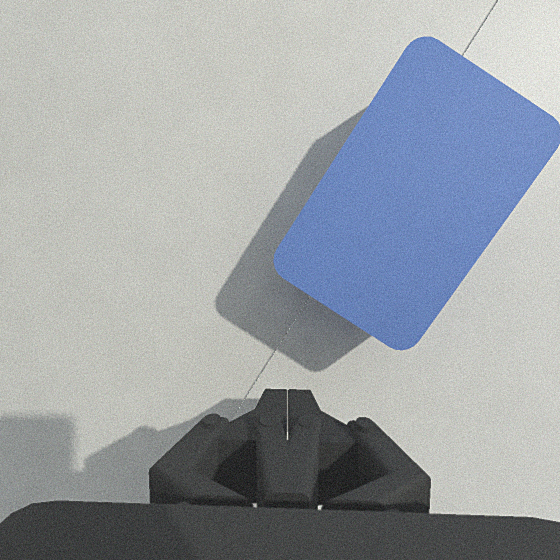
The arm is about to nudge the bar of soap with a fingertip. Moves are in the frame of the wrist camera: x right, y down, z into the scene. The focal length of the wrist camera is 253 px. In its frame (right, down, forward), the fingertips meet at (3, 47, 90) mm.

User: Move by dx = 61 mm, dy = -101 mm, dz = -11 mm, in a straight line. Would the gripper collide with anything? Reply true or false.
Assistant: true
